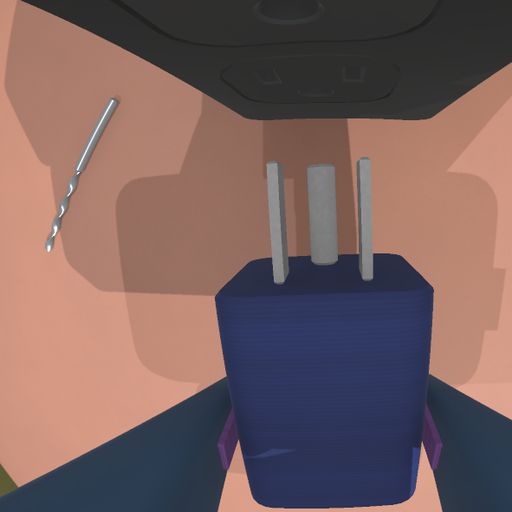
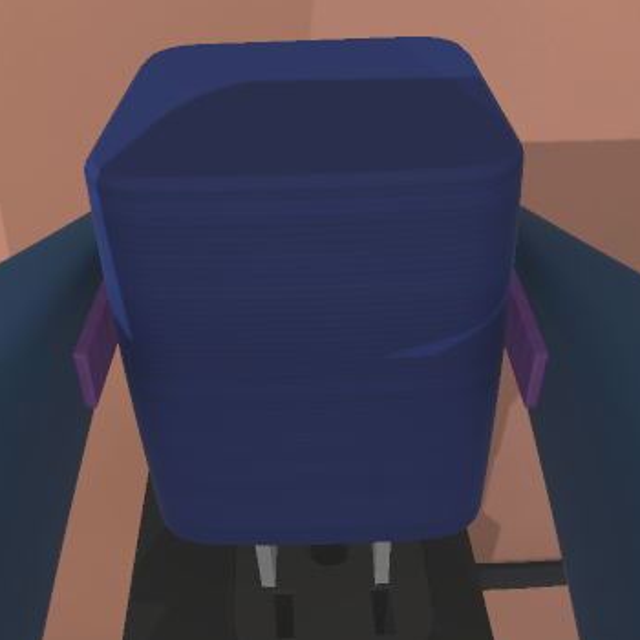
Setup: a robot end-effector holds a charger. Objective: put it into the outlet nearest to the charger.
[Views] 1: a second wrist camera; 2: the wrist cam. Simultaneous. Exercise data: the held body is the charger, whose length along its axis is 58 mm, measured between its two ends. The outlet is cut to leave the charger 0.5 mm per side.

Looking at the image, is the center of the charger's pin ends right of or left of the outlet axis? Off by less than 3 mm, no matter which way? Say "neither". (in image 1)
neither
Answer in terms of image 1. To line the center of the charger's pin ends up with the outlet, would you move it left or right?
Left
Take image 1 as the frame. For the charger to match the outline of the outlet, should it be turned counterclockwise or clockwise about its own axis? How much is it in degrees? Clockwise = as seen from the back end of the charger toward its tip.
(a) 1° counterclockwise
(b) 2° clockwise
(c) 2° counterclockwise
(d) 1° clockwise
c
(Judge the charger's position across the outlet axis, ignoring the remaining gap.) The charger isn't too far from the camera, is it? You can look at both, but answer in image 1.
No, it isn't.
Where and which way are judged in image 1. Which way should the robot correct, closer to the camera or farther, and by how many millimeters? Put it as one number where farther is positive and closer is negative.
+1.0 mm
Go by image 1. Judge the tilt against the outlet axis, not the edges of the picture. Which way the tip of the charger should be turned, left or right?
It should be turned to the right.
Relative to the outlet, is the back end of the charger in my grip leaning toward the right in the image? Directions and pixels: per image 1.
Yes
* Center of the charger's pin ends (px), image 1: (319, 162)
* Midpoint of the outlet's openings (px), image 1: (313, 84)
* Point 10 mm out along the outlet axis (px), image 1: (313, 142)
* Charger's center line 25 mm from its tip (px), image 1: (326, 312)
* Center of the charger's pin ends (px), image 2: (324, 532)
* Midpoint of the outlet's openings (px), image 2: (331, 582)
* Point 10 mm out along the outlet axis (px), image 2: (332, 541)
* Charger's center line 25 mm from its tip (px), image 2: (317, 392)
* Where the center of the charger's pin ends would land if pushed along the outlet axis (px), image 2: (323, 587)
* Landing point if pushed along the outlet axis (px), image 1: (319, 82)
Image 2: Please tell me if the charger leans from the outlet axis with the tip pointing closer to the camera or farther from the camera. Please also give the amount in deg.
1° farther
